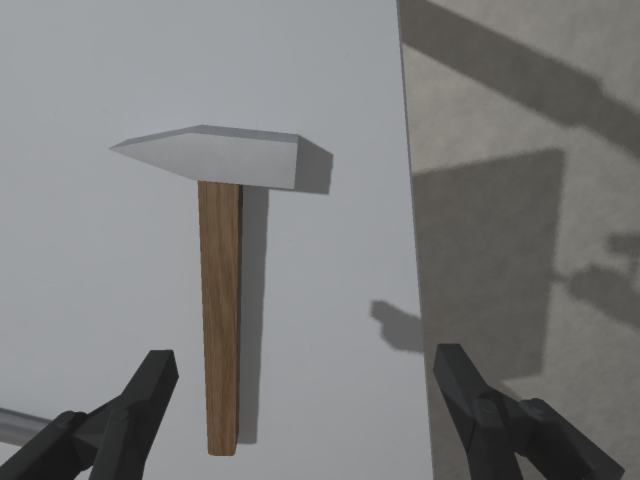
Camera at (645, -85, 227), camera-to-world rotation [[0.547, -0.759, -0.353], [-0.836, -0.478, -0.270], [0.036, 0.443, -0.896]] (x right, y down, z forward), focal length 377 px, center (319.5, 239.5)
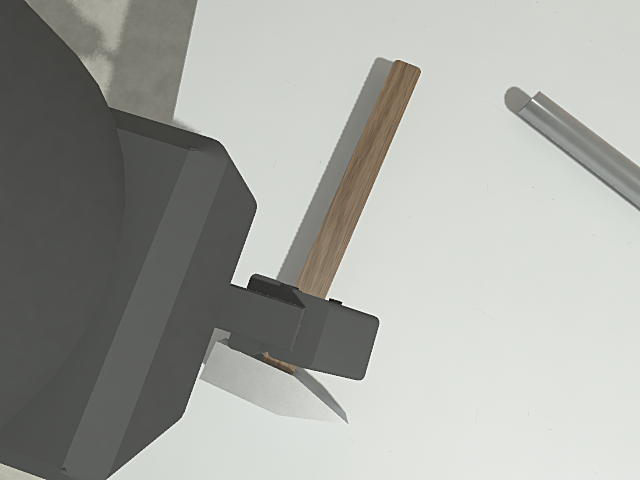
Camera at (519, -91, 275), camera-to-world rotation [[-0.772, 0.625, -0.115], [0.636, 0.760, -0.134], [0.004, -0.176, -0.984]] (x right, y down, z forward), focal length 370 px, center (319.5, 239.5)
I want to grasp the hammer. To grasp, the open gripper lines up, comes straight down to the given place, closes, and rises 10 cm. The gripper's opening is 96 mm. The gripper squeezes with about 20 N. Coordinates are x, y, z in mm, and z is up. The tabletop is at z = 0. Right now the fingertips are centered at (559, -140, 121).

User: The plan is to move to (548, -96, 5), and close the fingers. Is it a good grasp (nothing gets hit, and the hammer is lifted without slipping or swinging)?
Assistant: Yes.

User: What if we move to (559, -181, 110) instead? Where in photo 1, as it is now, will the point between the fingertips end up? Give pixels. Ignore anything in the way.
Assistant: (387, 378)
